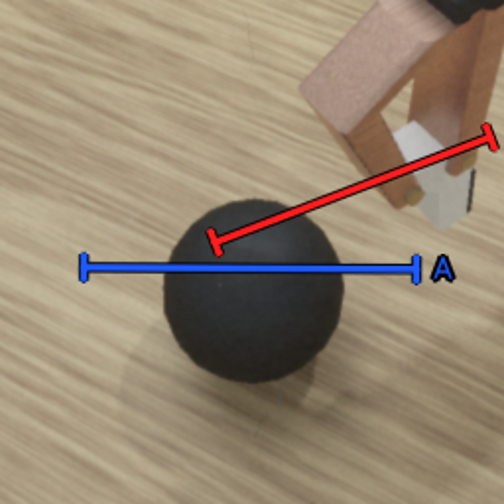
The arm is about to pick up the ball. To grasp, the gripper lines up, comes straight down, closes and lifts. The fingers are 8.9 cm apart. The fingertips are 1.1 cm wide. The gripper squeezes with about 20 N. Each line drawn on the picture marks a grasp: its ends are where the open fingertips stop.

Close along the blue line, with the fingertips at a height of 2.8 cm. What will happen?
It's held firmly, and lifts cleanly.
